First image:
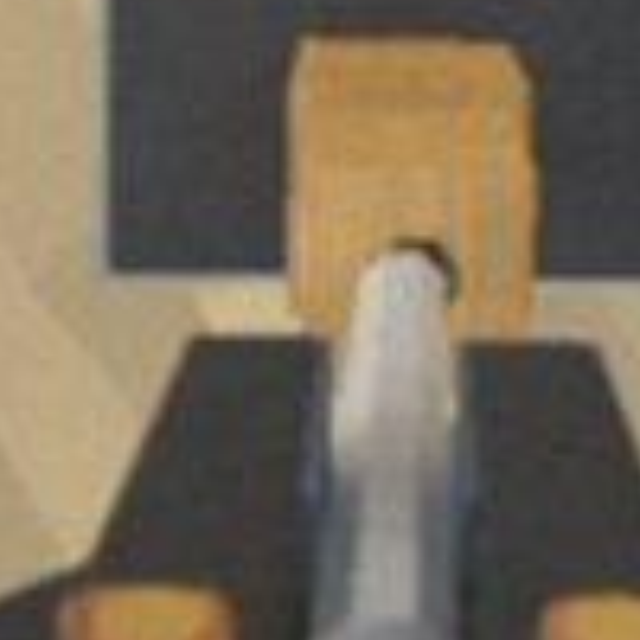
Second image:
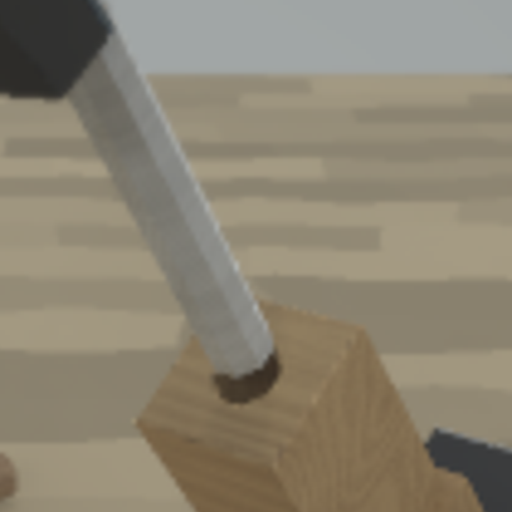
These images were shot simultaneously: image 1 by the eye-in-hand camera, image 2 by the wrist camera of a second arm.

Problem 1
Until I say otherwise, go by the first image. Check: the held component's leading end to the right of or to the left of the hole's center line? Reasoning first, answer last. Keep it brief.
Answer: Tip at (402, 293), hole at (416, 284)
Gap along the axis ≈ 2.6 mm
Pushed straight in, it lands at (401, 284)
Its miss has a component of 14.6 px to the left
Scale that way ≈ 12.14 px/mm
Offset = 14.6 / 12.14 = 1.2 mm
=> left
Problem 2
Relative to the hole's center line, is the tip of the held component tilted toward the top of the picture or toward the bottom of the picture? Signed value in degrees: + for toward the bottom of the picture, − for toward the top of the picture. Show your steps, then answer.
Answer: Tip at (402, 293)
50 mm back along its center line: (391, 497)
If it were straight, that would be at (418, 518)
The difference has a component of 20.8 px toward the top of the picture
At about 16.87 px/mm, that's 20.8 / 16.87 = 1.2 mm
Its rear end leans asin(1.2 / 50) = 1° that way, so its tip points toward the bottom of the picture
=> 1
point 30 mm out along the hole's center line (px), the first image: (427, 395)
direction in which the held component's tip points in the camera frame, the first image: [-0.01, -0.09, 1.00]
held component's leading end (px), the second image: (242, 349)
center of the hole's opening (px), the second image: (246, 373)
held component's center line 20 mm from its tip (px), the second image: (177, 223)
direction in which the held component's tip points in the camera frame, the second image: [0.39, 0.57, 0.72]
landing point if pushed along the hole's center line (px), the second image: (251, 364)
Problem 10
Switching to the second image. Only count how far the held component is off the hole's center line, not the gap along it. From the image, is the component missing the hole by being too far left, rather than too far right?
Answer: No
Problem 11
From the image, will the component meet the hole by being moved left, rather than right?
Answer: Yes
